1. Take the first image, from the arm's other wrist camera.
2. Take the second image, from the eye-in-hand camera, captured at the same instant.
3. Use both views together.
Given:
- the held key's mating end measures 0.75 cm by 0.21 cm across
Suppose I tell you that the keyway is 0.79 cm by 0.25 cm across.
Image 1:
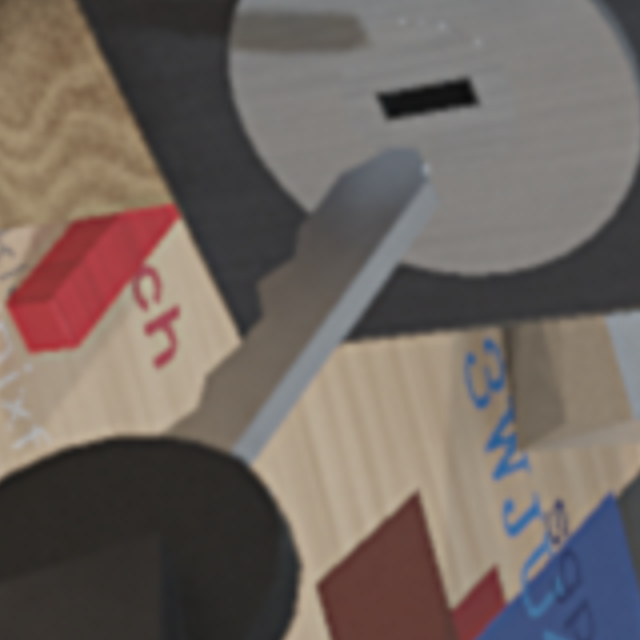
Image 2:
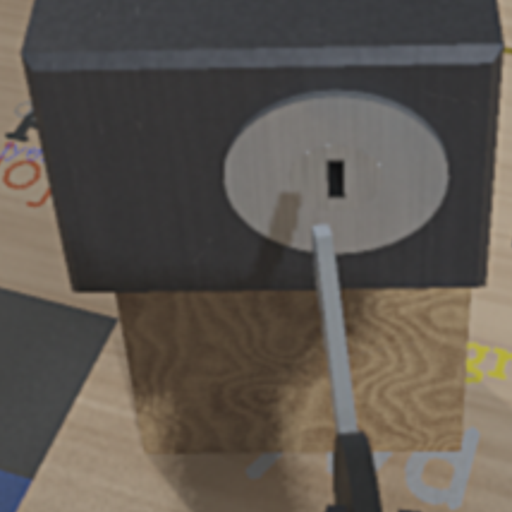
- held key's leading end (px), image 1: x=409, y=159
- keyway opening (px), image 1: x=427, y=99
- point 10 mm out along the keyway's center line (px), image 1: x=383, y=172
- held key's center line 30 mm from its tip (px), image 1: x=178, y=474
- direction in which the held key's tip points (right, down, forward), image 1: [0.56, -0.63, 0.54]
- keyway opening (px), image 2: x=335, y=179
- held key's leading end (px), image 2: x=319, y=229
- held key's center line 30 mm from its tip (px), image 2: x=348, y=455
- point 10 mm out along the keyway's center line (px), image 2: x=336, y=233
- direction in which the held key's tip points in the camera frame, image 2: [-0.11, -0.78, 0.61]
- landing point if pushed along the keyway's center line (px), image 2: x=320, y=160
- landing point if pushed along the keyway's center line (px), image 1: x=464, y=66

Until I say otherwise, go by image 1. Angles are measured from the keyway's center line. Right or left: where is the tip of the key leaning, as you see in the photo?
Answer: right

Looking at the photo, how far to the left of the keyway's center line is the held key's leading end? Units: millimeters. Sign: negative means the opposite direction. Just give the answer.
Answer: -1

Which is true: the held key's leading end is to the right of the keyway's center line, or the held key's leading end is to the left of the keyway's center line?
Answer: right

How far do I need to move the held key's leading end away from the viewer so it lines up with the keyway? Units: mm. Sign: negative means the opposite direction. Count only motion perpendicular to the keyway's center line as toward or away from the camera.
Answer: 4

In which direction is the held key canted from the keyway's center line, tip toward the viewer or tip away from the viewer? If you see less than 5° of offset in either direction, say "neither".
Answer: toward

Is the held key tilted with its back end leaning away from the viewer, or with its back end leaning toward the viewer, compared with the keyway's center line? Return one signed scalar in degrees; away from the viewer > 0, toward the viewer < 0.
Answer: 15

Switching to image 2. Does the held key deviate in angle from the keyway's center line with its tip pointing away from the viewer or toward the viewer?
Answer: toward

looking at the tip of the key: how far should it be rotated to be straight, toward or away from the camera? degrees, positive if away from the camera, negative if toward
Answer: +14°
